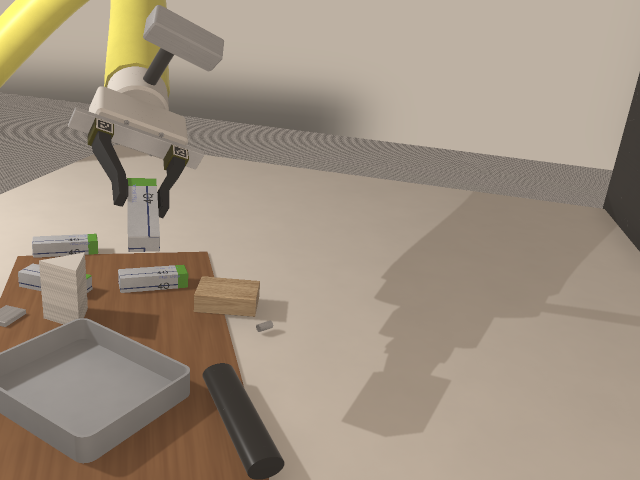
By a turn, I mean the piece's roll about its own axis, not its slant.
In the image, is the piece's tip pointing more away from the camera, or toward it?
Toward

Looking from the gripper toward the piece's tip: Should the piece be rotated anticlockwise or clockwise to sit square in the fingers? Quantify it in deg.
22 degrees anticlockwise

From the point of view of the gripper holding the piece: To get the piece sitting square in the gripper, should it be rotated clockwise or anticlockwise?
Anticlockwise
